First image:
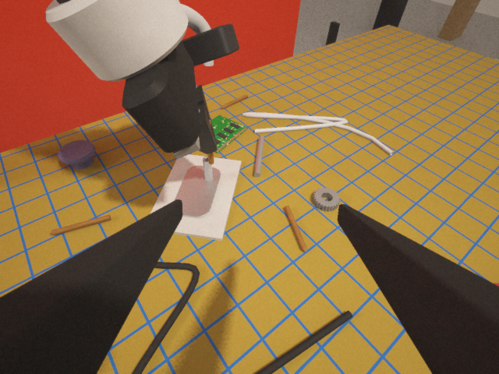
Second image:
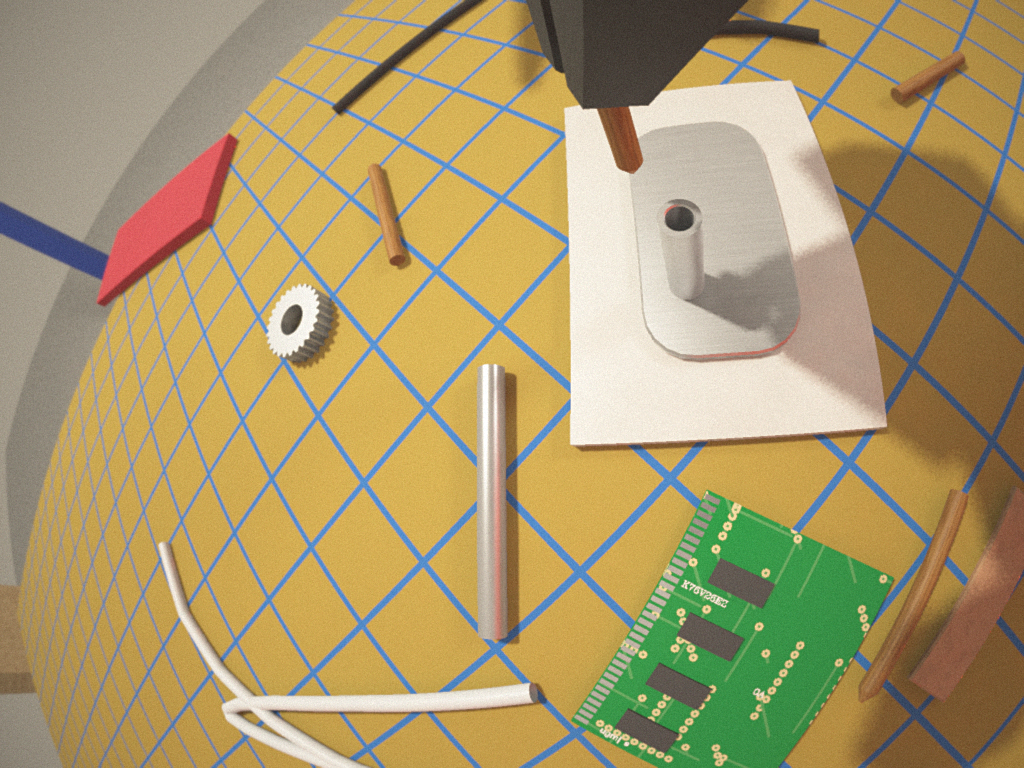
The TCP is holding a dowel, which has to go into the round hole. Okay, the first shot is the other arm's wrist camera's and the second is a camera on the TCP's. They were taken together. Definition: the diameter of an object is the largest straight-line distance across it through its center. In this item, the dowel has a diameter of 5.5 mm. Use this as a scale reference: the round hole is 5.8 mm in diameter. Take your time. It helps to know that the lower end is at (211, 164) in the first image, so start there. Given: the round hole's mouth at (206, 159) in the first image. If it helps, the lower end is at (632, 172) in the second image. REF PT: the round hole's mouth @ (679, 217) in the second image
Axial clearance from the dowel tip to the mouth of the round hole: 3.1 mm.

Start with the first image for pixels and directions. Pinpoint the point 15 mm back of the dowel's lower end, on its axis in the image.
(210, 153)

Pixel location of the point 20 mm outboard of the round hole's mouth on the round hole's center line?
(205, 144)

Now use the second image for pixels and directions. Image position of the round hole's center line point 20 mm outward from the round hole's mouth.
(669, 148)

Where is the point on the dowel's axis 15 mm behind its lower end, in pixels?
(616, 118)

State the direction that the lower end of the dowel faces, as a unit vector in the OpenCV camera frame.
[0.38, 0.28, 0.88]

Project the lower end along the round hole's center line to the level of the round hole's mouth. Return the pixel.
(635, 181)

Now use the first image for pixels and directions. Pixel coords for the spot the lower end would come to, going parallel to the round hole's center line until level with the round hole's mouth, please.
(211, 166)

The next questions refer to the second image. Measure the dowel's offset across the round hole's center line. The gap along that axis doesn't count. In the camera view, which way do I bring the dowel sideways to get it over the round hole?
To the right

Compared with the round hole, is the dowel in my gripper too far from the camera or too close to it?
It's too far from the camera.

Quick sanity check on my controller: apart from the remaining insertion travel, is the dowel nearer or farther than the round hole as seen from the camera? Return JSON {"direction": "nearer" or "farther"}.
{"direction": "farther"}

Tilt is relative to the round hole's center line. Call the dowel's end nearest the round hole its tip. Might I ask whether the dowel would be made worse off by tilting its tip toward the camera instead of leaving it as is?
Yes

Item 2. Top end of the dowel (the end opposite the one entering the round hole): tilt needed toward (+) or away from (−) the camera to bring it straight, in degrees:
3°

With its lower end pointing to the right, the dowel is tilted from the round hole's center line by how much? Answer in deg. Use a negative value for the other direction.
+1

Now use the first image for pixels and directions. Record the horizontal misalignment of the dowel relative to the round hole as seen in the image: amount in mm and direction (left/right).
4.2 mm right

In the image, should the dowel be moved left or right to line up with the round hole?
Left
